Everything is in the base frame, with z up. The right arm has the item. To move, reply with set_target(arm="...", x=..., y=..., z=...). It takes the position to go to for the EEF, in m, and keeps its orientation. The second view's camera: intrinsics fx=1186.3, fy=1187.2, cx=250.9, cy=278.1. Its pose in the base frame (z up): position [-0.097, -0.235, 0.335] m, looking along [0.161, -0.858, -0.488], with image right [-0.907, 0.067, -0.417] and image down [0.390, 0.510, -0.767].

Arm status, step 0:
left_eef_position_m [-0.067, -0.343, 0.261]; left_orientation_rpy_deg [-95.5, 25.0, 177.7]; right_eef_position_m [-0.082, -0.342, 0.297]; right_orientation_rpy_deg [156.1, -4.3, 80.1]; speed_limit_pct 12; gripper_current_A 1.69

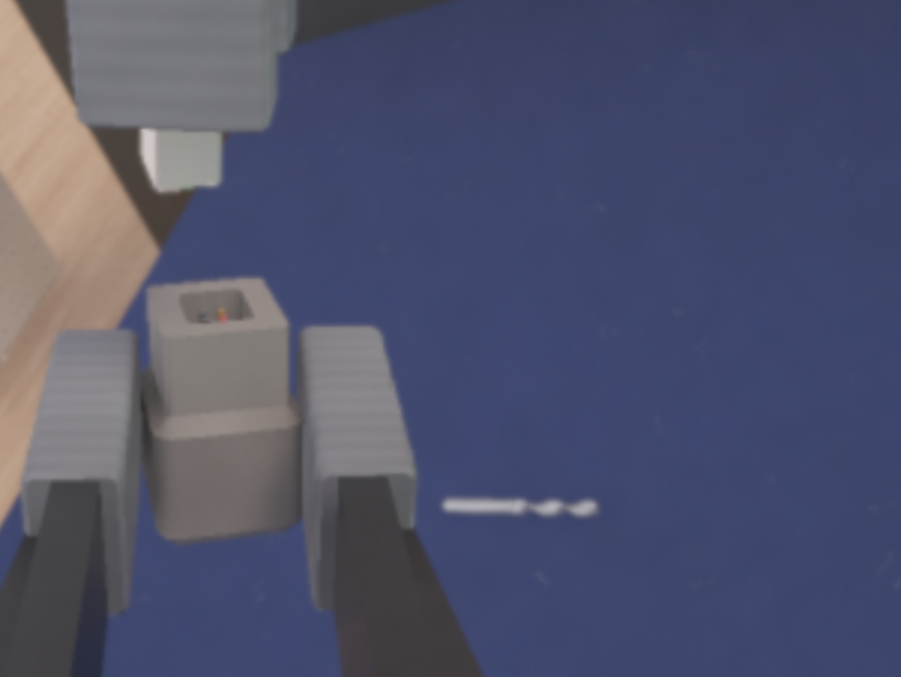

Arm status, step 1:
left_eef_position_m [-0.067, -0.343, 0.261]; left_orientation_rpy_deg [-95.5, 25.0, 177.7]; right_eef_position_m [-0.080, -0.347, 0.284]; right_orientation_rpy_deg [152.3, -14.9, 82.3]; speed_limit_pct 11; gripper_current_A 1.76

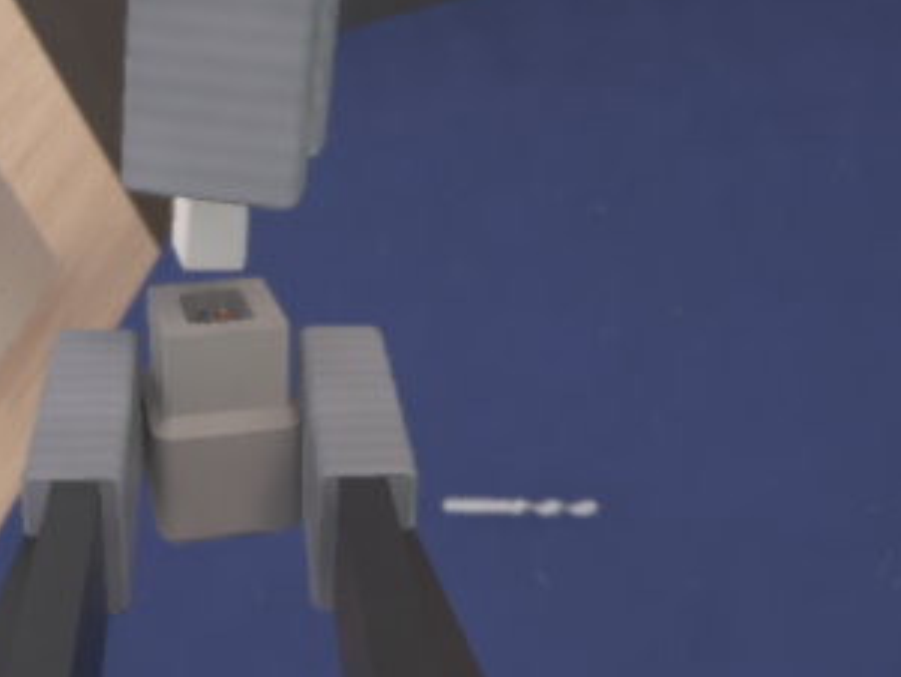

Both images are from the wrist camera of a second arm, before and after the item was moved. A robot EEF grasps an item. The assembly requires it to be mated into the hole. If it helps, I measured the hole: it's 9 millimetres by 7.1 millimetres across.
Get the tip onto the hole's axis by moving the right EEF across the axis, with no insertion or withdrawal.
set_target(arm="right", x=-0.081, y=-0.343, z=0.284)
